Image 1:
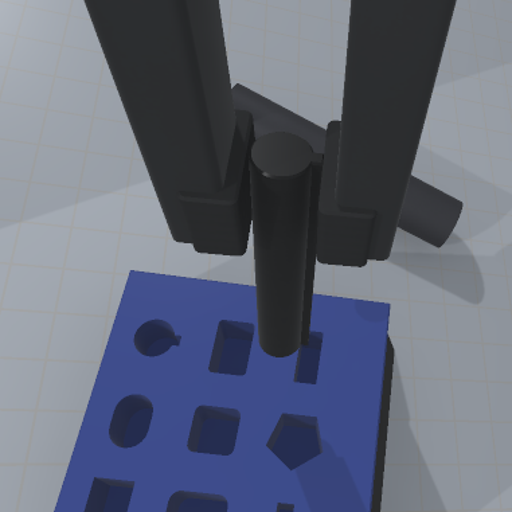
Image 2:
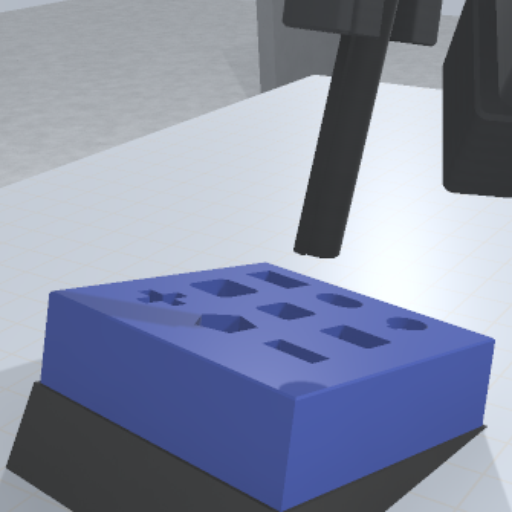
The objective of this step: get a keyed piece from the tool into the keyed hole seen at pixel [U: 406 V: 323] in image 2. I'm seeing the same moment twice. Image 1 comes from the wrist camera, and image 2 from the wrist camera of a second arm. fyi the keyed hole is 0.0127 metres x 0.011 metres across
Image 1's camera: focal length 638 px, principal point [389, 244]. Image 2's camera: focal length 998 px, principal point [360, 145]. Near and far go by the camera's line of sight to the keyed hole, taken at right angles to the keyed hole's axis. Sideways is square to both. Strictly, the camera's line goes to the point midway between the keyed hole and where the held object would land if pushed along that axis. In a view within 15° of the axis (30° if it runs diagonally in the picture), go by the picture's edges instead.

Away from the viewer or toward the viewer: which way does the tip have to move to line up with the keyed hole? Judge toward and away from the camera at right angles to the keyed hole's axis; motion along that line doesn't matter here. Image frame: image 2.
Away
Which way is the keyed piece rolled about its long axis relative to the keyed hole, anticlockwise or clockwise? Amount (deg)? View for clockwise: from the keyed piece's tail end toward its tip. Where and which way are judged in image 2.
2.7 deg anticlockwise
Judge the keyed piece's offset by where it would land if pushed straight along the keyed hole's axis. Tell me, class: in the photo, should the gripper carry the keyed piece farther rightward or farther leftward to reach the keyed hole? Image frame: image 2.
It should carry it farther rightward.
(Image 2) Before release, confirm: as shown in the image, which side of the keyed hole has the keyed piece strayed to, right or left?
Left
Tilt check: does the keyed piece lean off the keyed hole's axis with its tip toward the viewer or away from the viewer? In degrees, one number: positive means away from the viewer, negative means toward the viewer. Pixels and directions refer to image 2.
4.9
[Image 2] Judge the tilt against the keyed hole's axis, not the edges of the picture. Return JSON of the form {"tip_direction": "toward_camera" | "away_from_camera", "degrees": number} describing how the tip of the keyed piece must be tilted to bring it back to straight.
{"tip_direction": "toward_camera", "degrees": 4.9}
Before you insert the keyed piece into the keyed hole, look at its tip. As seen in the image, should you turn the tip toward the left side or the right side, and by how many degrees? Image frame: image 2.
The right side, 5.4 degrees
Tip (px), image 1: [280, 338]
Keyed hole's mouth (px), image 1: [154, 337]
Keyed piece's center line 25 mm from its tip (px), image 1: [280, 286]
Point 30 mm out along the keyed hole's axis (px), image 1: [128, 295]
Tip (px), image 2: [316, 250]
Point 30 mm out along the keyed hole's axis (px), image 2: [422, 211]
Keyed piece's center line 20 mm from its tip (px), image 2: [335, 168]
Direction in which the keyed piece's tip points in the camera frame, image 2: [-0.22, 0.96, 0.19]
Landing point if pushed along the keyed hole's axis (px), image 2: [304, 342]
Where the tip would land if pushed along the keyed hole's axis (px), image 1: [282, 365]
